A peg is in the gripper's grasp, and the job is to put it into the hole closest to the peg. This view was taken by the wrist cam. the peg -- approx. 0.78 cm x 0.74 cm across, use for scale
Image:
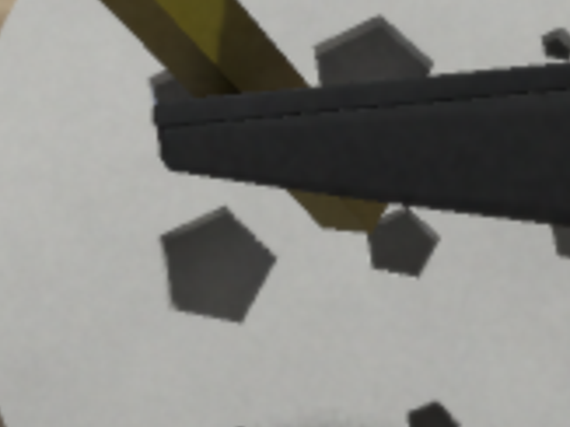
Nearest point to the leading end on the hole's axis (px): [409, 148]
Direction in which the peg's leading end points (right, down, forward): [0.55, 0.46, 0.70]
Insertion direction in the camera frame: [0.26, 0.29, 0.92]
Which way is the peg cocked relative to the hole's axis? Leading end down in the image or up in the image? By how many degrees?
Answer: Down, 13°
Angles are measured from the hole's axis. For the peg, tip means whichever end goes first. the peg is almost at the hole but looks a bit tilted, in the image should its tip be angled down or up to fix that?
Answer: its tip should be angled up.
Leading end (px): [354, 198]
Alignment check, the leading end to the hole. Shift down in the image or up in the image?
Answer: Up
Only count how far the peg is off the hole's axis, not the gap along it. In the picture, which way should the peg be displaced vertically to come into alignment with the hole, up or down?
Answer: Up
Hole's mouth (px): [400, 242]
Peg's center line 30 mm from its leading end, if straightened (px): [349, 117]
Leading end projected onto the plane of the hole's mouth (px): [359, 280]
